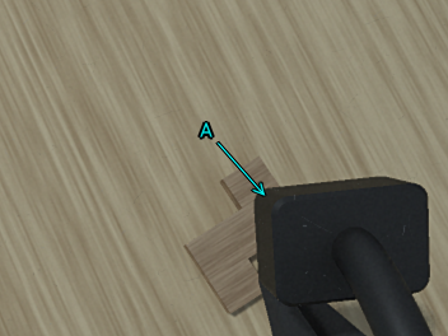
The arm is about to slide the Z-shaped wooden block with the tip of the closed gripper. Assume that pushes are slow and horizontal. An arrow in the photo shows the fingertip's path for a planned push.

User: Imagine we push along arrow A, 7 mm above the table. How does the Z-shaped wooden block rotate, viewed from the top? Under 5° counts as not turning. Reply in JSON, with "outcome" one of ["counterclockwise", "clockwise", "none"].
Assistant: {"outcome": "clockwise"}
